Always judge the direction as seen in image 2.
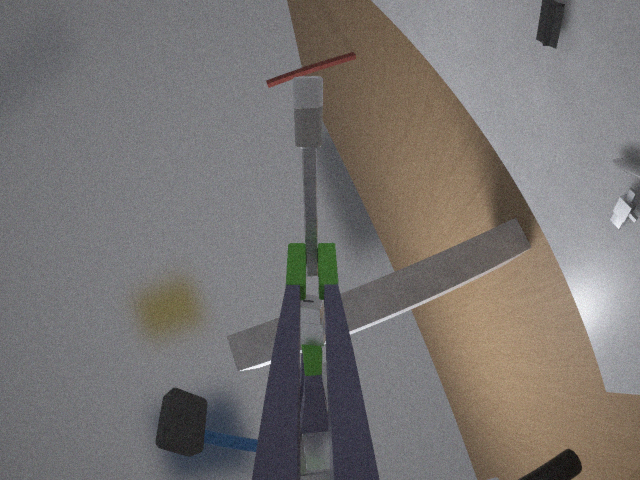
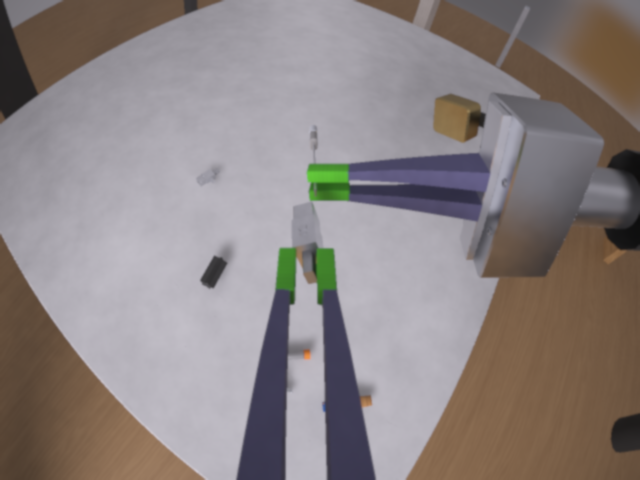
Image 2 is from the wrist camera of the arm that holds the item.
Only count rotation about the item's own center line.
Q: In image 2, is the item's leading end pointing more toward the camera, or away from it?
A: away
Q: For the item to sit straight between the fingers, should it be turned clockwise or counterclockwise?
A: clockwise
